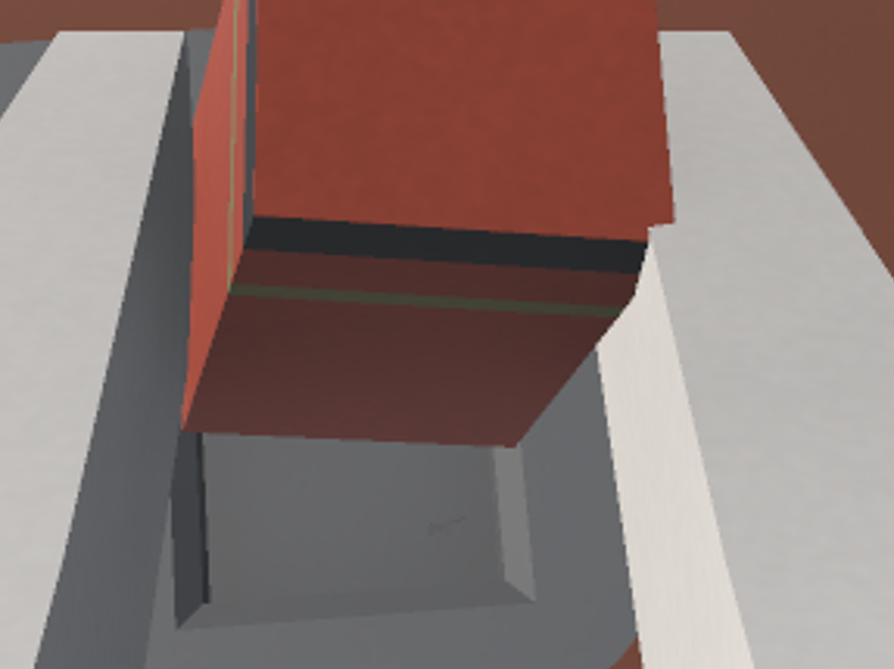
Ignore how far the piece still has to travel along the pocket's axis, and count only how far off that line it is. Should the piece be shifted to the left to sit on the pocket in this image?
Yes
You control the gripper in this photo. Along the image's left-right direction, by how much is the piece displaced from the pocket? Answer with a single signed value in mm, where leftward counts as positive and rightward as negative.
-1 mm
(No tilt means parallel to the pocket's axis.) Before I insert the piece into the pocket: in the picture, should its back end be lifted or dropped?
Dropped
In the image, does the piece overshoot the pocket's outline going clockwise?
Yes.
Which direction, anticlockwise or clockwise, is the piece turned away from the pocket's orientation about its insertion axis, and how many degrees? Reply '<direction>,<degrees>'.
clockwise,4
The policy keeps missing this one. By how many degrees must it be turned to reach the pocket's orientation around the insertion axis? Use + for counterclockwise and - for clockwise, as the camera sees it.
4°
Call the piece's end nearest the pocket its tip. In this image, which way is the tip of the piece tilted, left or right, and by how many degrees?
Left, 11 degrees
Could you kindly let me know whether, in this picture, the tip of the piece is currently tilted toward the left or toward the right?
The tip is tilted toward the left.
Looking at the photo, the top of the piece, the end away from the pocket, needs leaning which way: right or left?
left
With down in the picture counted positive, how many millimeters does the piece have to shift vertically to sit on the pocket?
1 mm
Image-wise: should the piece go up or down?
Down
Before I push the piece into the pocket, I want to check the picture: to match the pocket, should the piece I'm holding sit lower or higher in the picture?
lower
